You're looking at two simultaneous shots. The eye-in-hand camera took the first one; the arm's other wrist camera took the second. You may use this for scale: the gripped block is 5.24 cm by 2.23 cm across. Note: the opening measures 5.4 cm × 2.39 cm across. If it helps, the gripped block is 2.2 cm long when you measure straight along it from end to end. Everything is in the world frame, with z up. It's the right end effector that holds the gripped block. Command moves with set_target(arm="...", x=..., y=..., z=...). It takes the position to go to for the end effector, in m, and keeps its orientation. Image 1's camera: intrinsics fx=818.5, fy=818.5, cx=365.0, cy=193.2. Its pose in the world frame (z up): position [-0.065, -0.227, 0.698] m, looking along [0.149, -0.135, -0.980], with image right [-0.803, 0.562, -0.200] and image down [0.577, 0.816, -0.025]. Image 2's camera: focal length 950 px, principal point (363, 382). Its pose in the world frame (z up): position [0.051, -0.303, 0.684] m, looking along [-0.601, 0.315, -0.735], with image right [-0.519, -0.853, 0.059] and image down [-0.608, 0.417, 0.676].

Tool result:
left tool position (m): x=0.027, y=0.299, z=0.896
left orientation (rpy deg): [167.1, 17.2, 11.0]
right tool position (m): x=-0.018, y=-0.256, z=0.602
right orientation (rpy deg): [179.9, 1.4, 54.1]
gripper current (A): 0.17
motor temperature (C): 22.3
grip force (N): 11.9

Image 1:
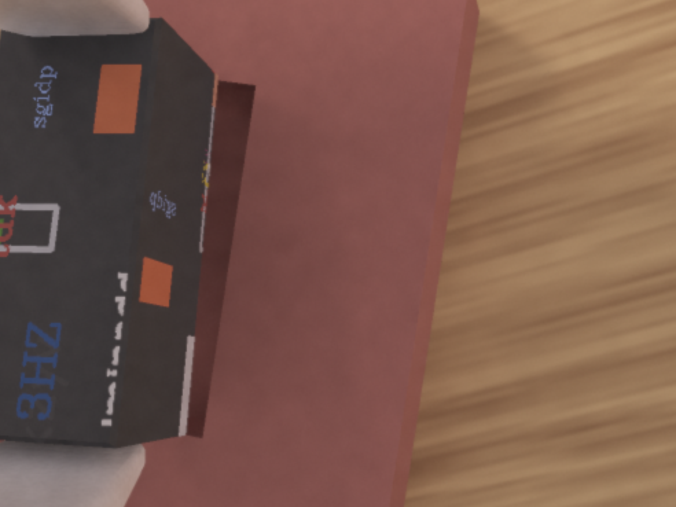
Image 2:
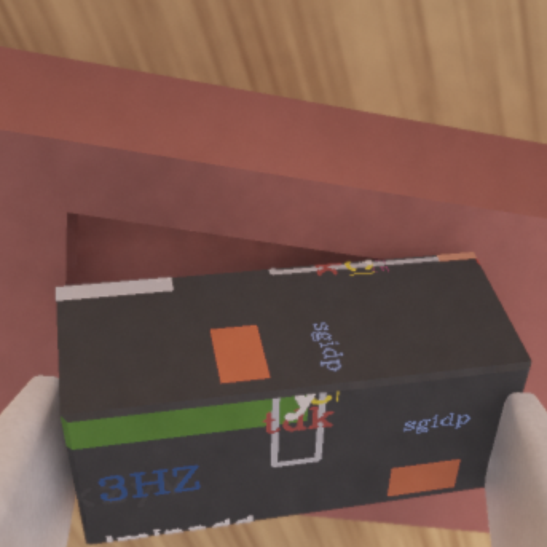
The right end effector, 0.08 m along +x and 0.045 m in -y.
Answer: set_target(arm="right", x=0.062, y=-0.301, z=0.602)
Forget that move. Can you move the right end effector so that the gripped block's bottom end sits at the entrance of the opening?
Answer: set_target(arm="right", x=-0.019, y=-0.255, z=0.597)
